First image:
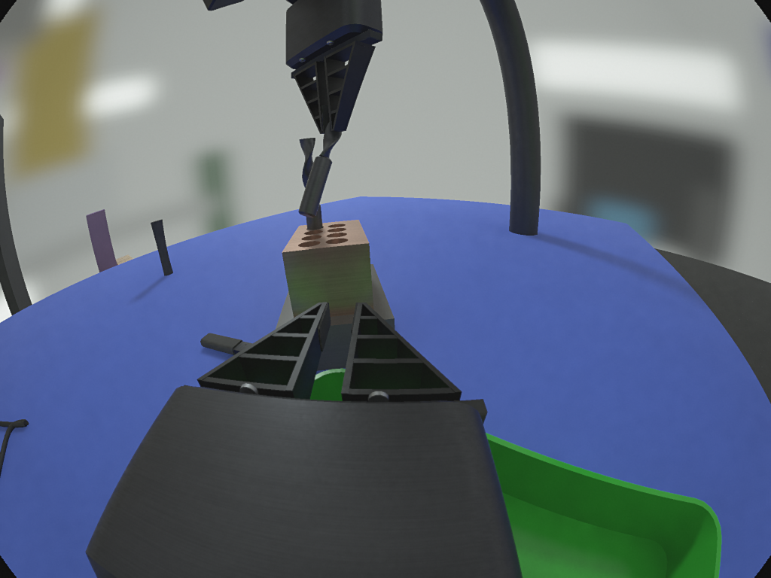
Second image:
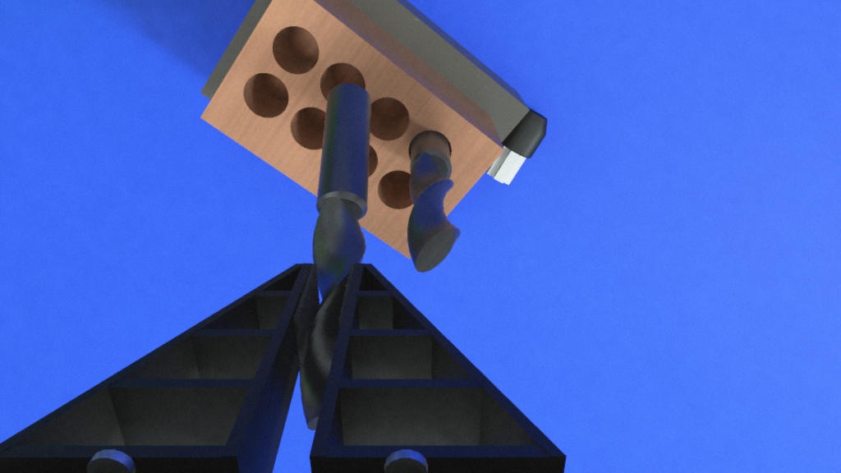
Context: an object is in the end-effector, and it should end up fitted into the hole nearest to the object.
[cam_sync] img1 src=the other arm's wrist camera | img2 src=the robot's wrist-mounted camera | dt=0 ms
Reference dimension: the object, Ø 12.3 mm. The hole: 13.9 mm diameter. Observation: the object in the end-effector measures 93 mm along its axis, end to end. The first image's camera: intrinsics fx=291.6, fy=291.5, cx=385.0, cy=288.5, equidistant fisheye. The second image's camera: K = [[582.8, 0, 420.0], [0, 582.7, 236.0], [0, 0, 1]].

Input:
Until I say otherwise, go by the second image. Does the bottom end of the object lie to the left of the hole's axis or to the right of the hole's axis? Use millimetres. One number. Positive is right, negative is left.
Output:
3.6

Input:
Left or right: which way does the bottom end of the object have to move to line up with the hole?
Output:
left

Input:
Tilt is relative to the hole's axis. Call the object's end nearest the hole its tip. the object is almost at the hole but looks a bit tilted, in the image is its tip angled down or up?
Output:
its tip is angled up.

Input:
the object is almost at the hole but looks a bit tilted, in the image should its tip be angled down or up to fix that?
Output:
its tip should be angled down.

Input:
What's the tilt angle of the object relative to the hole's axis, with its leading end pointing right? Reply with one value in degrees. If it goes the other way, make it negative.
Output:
-2

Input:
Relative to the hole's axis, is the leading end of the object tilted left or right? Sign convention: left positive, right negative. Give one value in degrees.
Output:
2

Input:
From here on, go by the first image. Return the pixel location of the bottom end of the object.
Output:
(306, 215)

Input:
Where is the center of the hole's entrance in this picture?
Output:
(311, 237)

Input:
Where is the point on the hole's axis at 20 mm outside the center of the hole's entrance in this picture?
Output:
(308, 208)

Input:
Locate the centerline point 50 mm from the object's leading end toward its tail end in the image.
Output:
(327, 148)

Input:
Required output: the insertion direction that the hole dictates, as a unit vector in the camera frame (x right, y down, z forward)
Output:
[0.04, 0.92, 0.40]

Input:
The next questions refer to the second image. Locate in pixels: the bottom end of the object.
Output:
(349, 97)

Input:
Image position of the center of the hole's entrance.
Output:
(342, 85)

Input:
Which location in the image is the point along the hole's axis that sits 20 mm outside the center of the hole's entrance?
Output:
(334, 101)

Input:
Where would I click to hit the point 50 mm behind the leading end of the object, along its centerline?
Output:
(339, 239)

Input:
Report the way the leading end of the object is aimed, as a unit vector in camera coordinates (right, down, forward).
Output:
[-0.03, -0.80, 0.60]

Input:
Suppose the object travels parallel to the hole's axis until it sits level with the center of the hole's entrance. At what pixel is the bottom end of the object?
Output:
(354, 87)

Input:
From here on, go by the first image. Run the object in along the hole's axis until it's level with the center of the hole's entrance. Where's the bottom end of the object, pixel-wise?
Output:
(309, 237)
